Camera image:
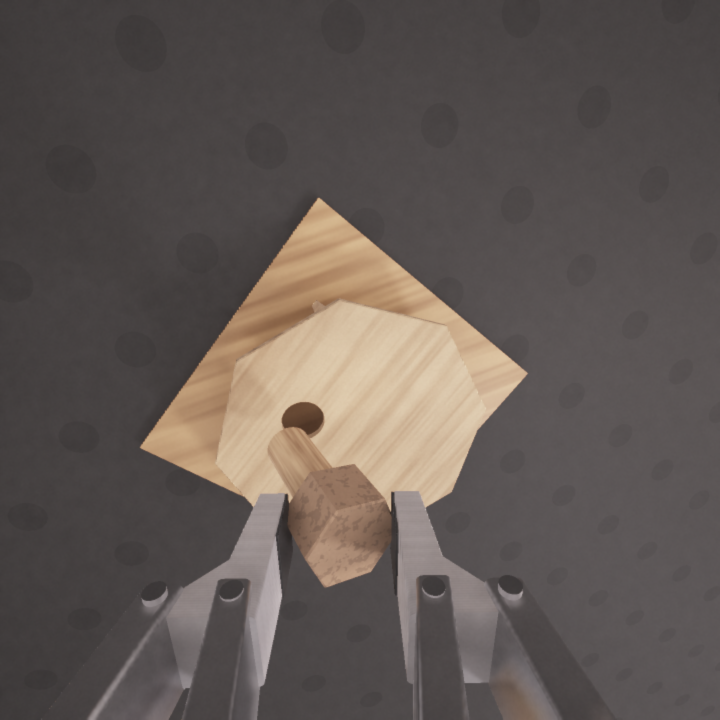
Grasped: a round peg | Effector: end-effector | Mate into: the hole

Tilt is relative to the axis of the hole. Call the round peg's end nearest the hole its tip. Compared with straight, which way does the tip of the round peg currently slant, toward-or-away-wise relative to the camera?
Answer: Toward the camera
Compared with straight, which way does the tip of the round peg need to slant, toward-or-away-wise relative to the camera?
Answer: Away from the camera
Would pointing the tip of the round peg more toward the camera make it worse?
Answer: Yes
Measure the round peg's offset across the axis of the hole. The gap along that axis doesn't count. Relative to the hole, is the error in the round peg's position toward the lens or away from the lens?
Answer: Away from the lens
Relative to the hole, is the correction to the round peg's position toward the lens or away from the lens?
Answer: Toward the lens
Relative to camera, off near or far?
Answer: Far
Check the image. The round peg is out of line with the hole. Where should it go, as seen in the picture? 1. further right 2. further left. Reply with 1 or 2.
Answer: 1
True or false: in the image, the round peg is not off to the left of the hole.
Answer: False
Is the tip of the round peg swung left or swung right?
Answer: It's swung left.
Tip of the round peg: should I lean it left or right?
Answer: Right.
